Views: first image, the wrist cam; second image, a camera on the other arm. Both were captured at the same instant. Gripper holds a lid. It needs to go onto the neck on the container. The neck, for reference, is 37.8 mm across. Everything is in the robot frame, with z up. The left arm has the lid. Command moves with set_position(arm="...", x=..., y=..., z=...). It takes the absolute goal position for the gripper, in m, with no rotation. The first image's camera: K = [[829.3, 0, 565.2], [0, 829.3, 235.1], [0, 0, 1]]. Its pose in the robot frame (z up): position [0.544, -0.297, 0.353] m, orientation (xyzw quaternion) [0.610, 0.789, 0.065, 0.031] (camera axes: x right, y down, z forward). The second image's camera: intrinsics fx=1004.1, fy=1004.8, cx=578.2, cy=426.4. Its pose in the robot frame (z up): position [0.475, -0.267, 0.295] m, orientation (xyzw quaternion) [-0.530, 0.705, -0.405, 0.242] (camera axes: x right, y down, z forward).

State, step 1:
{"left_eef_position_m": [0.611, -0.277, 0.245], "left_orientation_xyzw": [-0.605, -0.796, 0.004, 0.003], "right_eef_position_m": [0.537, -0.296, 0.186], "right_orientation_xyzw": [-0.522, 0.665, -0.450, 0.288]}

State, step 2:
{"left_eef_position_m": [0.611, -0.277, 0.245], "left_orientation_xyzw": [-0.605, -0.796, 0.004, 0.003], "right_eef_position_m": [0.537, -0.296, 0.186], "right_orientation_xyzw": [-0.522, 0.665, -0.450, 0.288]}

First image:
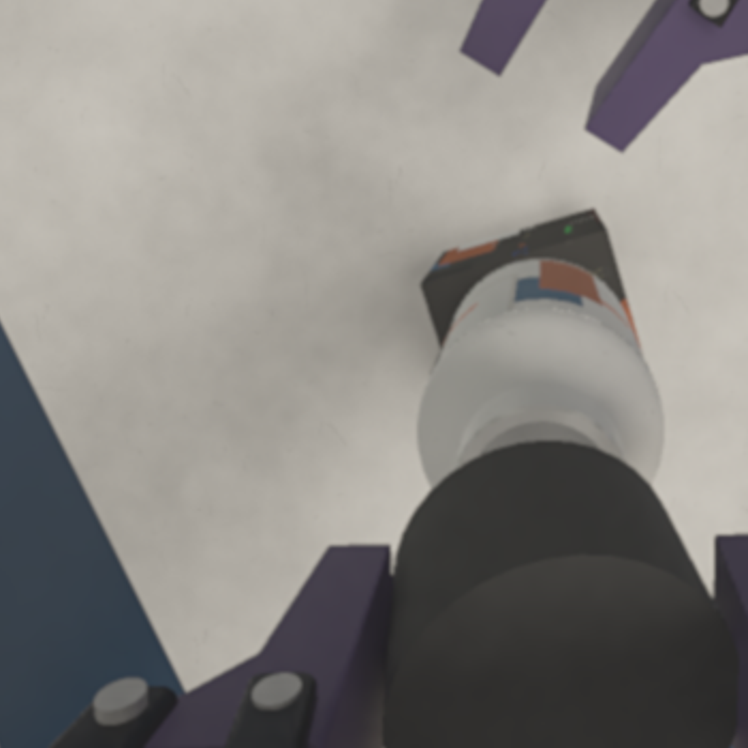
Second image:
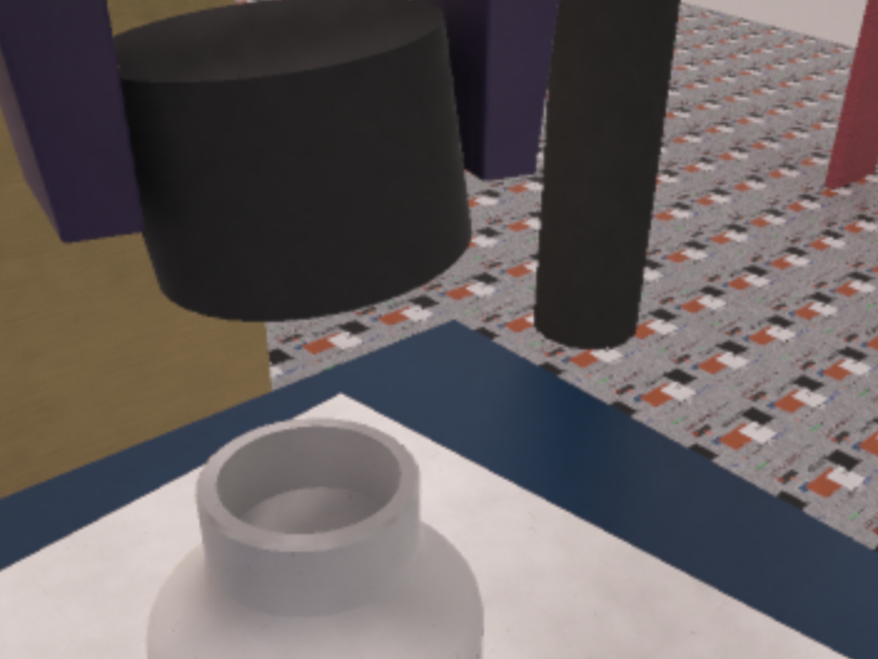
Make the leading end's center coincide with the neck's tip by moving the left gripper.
set_position(arm="left", x=0.619, y=-0.274, z=0.199)
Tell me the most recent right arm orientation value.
[-0.522, 0.665, -0.450, 0.288]
